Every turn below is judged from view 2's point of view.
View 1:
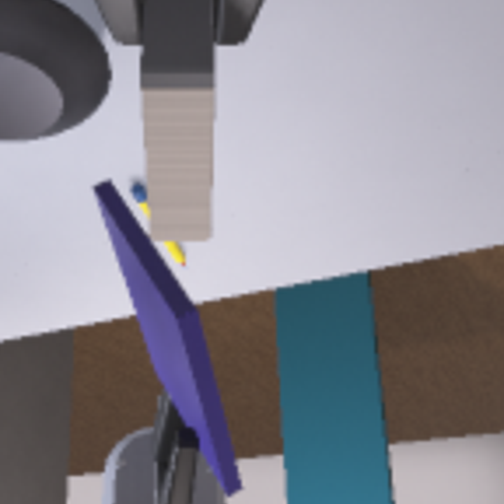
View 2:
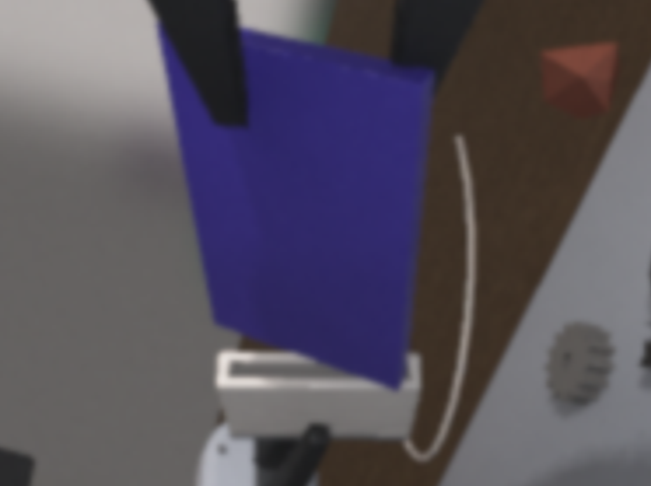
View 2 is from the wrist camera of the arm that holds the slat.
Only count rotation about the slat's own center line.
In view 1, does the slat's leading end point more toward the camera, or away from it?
Toward
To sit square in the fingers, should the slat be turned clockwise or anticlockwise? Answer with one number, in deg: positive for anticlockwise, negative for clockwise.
26
